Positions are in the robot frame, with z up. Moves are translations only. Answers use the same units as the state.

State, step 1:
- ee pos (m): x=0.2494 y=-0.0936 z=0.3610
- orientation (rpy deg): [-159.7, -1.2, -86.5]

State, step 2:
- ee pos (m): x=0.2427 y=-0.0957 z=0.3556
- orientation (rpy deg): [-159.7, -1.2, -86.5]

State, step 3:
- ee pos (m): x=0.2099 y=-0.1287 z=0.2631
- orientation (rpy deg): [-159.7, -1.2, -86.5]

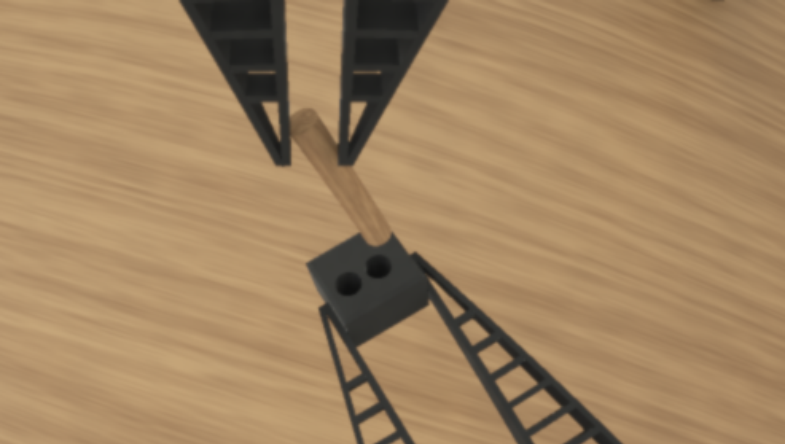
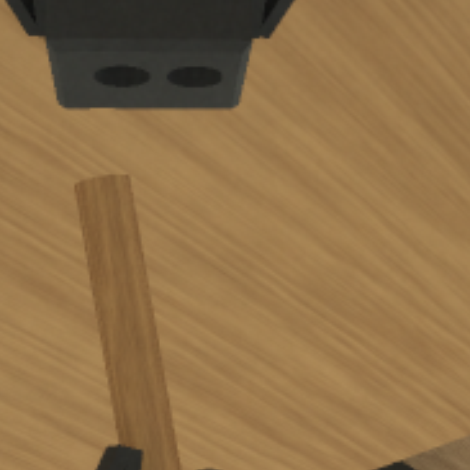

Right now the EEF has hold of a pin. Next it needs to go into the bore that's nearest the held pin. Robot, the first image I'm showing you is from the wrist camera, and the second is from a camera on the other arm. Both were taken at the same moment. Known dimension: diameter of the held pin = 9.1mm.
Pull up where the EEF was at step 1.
x=0.2494 y=-0.0936 z=0.3610
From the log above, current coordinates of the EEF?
x=0.2099 y=-0.1287 z=0.2631
